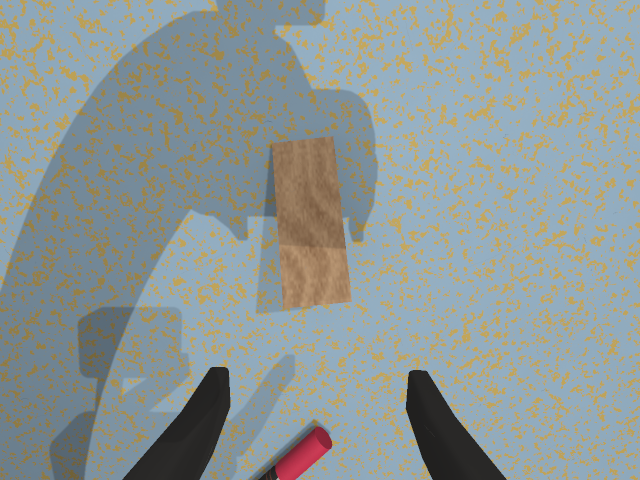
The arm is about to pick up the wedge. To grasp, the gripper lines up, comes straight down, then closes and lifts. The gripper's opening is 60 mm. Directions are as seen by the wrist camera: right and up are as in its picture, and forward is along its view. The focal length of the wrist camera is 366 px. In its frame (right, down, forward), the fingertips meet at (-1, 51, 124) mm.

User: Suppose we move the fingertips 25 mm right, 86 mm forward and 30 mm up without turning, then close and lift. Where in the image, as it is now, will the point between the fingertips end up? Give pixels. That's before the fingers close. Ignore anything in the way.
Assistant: (361, 276)

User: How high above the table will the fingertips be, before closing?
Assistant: 18 mm

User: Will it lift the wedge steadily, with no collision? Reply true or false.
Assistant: false

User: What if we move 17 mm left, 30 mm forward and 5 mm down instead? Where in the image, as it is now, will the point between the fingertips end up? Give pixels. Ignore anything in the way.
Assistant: (279, 372)

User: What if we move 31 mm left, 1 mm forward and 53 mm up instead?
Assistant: (227, 233)

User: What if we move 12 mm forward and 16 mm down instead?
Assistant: (318, 419)
